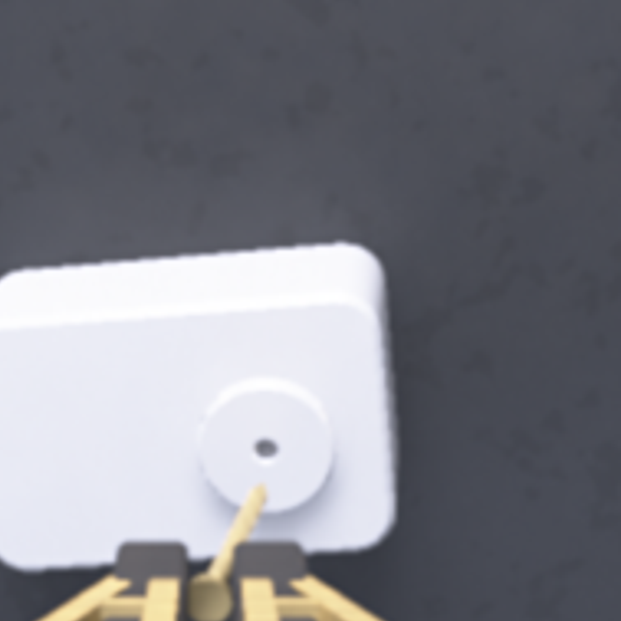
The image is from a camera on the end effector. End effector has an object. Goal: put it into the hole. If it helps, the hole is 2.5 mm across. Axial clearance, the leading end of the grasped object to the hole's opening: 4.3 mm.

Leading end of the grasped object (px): x=264, y=483
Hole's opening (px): x=265, y=450
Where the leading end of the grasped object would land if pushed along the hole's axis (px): x=267, y=468
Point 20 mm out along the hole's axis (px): x=250, y=524

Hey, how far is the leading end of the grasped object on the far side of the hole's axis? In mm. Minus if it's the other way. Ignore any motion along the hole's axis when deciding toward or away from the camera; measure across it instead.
+2.0
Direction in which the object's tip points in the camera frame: [0.21, -0.44, 0.87]

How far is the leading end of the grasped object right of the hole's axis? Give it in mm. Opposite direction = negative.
+0.6

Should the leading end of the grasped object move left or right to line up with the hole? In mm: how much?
0.6 mm left
